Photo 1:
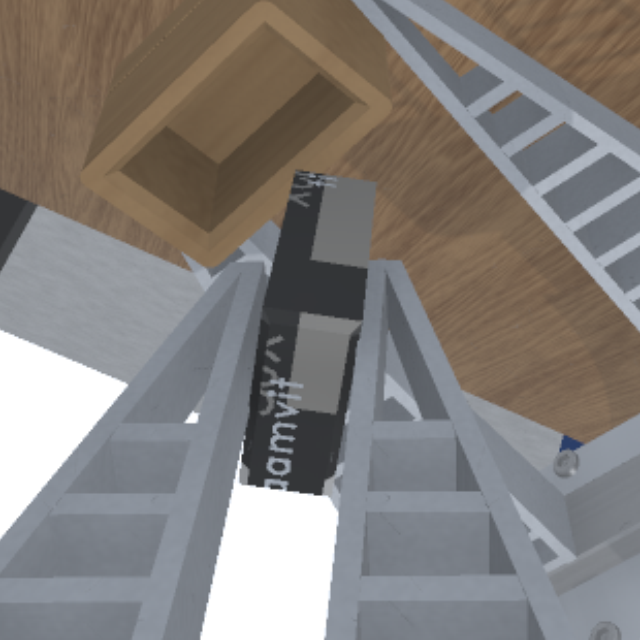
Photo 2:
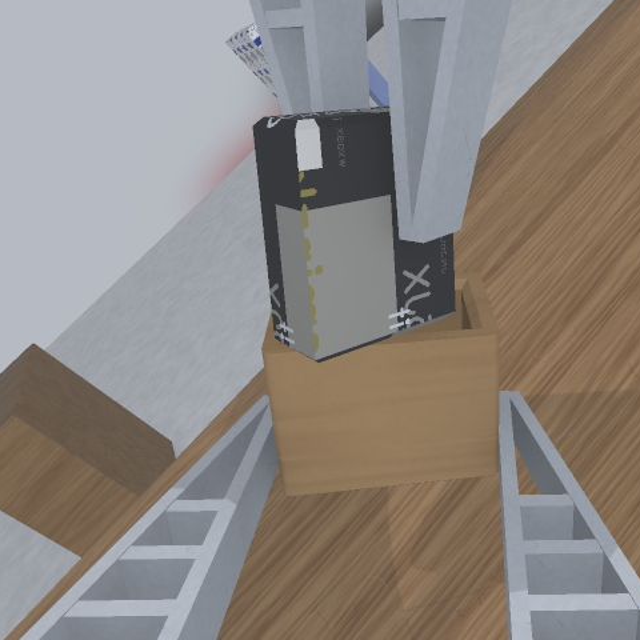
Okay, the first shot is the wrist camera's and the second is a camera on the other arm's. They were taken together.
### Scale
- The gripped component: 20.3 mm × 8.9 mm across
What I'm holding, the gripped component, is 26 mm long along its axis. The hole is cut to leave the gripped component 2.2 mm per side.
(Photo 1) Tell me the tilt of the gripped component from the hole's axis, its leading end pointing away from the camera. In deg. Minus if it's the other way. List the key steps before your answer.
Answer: If it were straight, the gripped component would be seen about 39° from end-on
It's seen about 34° from end-on
Its tail end leans 39 - 34 = 5° towards the camera, so its leading end points away from the camera
=> 5
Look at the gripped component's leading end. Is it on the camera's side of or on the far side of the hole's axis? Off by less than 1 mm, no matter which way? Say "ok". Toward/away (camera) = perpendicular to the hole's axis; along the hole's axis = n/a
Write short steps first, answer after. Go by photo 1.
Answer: Photo 1: leading end at [324, 250], hole at [235, 142]
Photo 2: leading end at [369, 331], hole at [381, 308]
Let g be the gap along the axis, d the offset away from photo 1's camera, and s the offset to the right in photo 1
s ≈ 10.6 mm
In photo 1 it looks 10.8 mm out along the axis: 0.56 g + 0.83 d - 0.06 s = 10.8
In photo 2 it looks -2.6 mm out along the axis: 0.88 g - 0.29 d - 0.36 s = -2.6
Solving: g = 4.8 mm, d = 10.5 mm
=> Far side
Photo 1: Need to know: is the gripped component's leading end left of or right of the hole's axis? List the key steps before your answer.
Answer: Leading end at [324, 250], hole at [235, 142]
Gap along the axis ≈ 4.9 mm
Pushed straight in, it lands at [324, 222]
Its miss has a component of 93.7 px right
Scale that way ≈ 8.85 px/mm
Offset = 93.7 / 8.85 = 10.6 mm
=> Right
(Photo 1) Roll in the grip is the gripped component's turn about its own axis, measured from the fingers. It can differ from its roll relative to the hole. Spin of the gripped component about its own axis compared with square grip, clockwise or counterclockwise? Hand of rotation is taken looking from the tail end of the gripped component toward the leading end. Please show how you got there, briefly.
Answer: Across its leading end, its midline runs from [293, 245] to [355, 254]
Square in the fingers, that would run from [293, 250] to [355, 249]
So it's rolled about 11° clockwise
=> Clockwise
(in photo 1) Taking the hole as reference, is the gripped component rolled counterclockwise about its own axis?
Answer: Yes
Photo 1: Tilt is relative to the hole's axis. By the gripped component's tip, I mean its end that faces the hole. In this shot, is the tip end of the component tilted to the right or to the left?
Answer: It's tilted to the right.
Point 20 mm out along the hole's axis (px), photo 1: [220, 260]
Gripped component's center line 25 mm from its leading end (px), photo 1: [298, 402]
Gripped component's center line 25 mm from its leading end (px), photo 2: [355, 123]
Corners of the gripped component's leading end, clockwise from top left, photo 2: [286, 345], [410, 305], [445, 318], [318, 363]
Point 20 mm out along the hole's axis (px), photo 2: [371, 175]
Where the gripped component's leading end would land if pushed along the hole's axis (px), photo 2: [372, 366]
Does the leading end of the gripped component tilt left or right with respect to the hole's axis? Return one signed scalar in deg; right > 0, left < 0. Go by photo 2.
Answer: -1
